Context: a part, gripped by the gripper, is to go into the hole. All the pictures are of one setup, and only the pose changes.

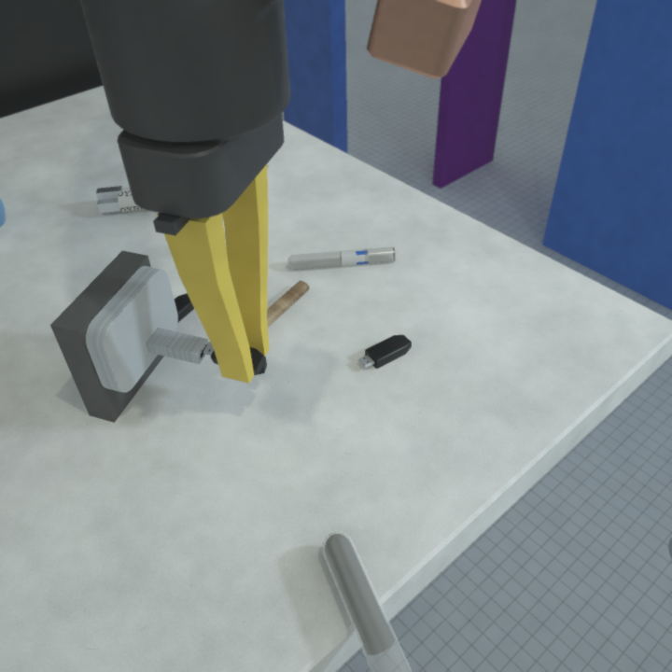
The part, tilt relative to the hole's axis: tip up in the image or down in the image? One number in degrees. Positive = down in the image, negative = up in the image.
-4
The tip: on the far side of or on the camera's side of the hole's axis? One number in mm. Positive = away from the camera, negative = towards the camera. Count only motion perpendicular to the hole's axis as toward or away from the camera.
-2.8
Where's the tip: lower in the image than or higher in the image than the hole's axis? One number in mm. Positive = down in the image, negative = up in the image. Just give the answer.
-2.8
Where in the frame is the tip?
[206, 347]
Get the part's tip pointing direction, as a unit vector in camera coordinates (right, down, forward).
[-0.90, -0.25, 0.34]

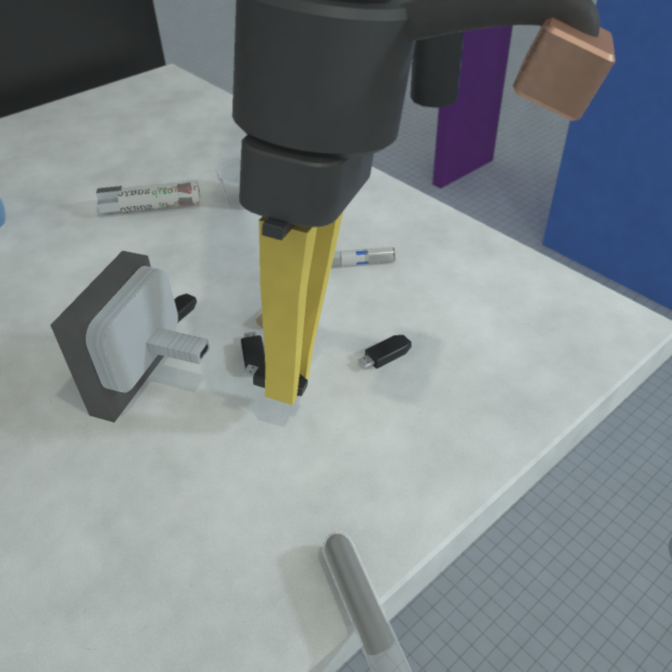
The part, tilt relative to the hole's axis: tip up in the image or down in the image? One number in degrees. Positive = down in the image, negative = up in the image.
-4
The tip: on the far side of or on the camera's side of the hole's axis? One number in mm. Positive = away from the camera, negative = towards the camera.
4.3
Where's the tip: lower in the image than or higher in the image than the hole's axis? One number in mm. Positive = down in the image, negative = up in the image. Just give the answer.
4.3
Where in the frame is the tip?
[246, 369]
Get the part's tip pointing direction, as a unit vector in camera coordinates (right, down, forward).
[-0.94, -0.28, 0.18]

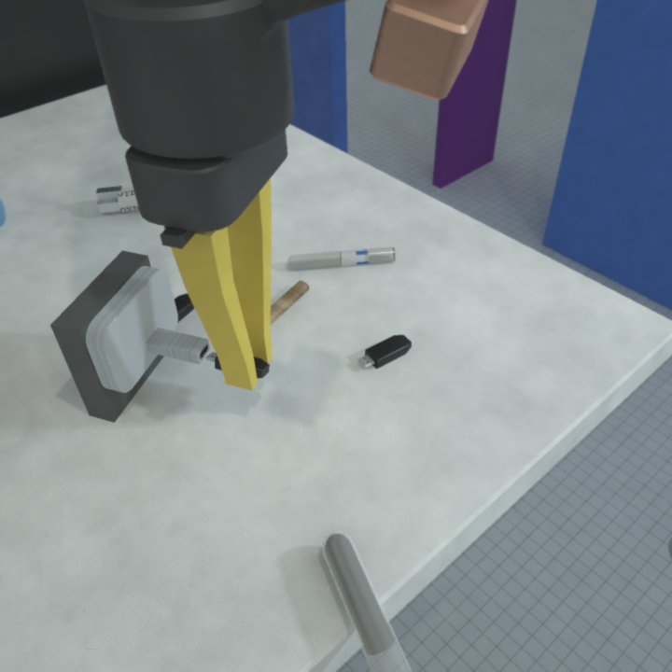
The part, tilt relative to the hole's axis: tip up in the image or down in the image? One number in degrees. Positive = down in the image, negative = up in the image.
-2
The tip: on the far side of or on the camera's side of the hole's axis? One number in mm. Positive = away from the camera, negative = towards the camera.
2.0
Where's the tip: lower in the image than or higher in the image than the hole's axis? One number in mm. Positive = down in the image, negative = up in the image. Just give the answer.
1.5
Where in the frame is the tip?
[209, 355]
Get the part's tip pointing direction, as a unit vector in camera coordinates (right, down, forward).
[-0.93, -0.23, 0.28]

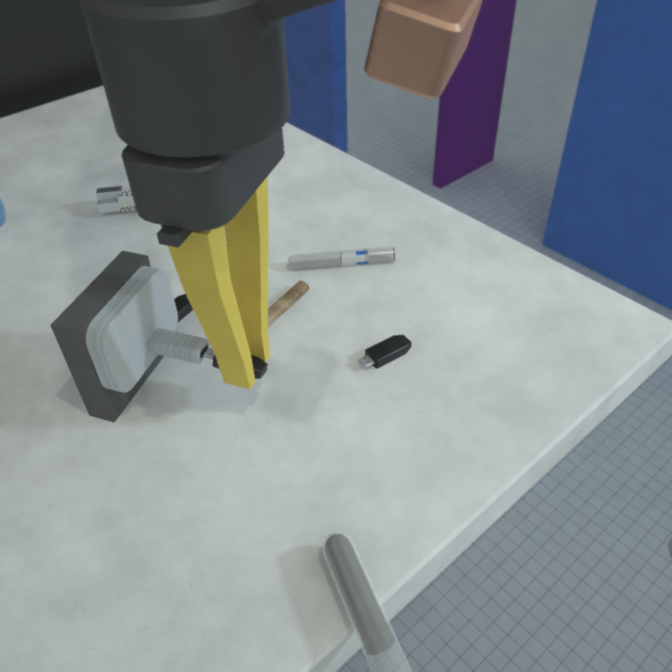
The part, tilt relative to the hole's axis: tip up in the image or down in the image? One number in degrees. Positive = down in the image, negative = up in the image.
-5
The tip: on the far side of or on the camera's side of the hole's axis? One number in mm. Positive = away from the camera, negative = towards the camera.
0.0
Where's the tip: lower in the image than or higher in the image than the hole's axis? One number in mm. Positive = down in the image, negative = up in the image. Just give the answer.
0.0
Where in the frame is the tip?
[206, 352]
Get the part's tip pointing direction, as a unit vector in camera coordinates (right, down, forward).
[-0.94, -0.29, 0.20]

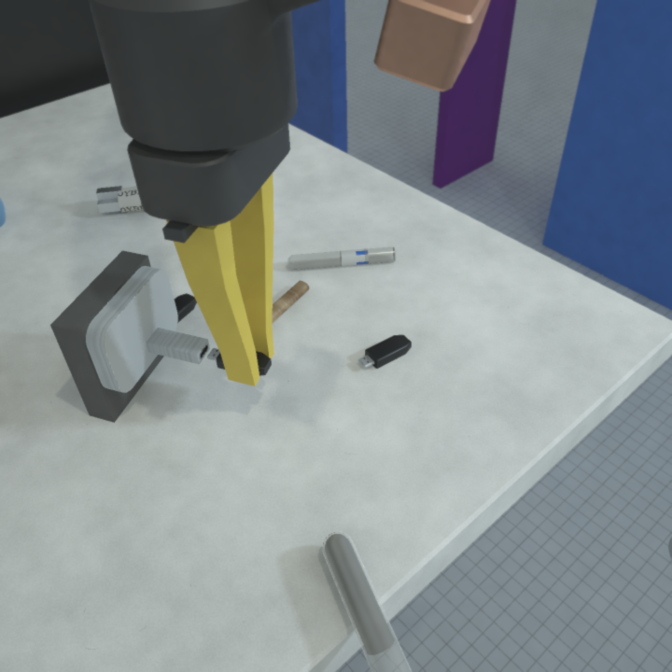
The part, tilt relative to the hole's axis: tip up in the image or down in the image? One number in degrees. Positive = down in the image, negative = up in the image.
0
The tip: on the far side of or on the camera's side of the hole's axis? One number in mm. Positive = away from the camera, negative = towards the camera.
0.0
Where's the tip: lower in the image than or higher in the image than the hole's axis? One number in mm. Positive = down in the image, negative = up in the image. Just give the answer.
0.0
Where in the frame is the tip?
[210, 353]
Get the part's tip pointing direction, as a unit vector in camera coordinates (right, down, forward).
[-0.94, -0.21, 0.26]

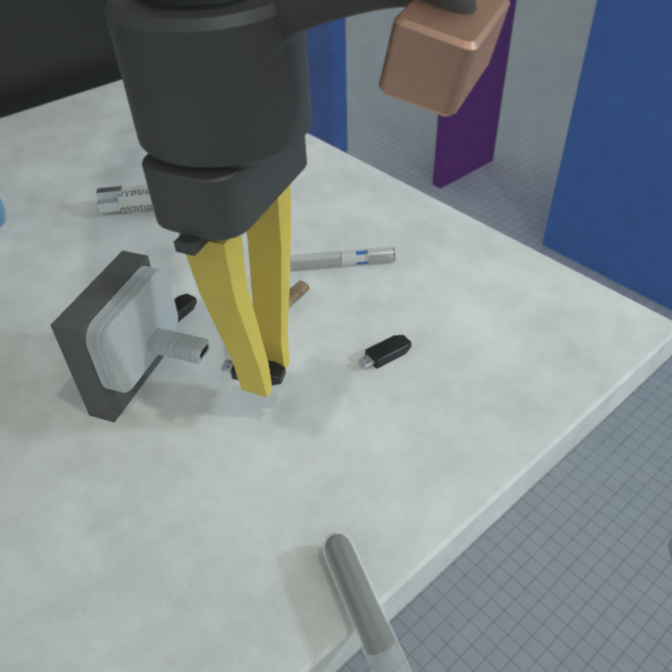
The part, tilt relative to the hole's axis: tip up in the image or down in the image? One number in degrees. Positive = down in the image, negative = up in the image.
3
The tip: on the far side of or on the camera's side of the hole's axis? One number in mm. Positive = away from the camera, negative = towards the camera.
3.5
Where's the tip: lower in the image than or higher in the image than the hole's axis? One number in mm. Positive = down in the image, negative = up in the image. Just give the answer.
4.6
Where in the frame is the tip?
[223, 364]
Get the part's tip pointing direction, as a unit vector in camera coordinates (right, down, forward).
[-0.97, -0.16, 0.19]

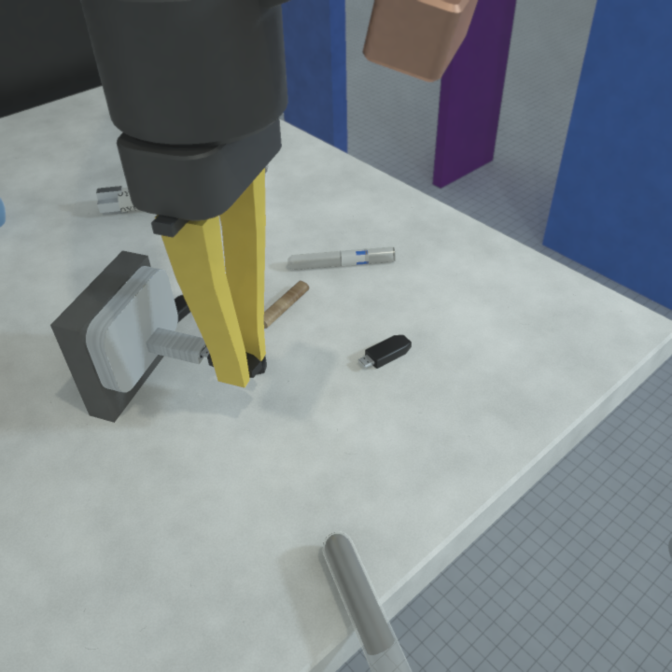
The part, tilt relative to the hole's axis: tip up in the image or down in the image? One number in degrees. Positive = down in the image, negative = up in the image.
-6
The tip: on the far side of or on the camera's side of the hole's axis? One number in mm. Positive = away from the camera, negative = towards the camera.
-1.1
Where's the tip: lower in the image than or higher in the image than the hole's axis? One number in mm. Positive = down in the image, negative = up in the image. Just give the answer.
-0.9
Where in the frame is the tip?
[204, 350]
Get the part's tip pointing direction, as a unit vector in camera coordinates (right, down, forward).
[-0.88, -0.29, 0.37]

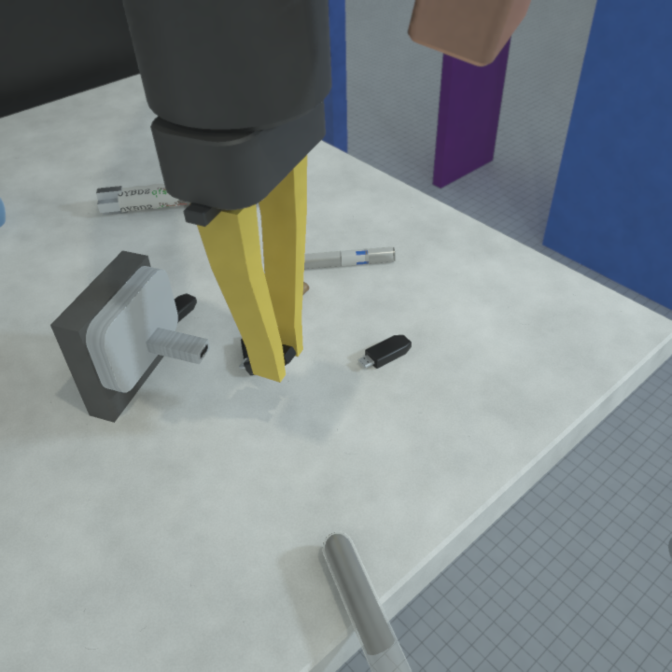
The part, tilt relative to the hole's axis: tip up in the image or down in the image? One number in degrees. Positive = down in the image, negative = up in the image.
17
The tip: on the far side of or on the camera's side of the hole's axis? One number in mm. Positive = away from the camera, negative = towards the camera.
0.7
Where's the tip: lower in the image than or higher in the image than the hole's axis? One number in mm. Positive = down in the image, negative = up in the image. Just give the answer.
1.5
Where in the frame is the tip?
[242, 363]
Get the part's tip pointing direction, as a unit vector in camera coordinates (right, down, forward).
[-0.79, 0.16, 0.60]
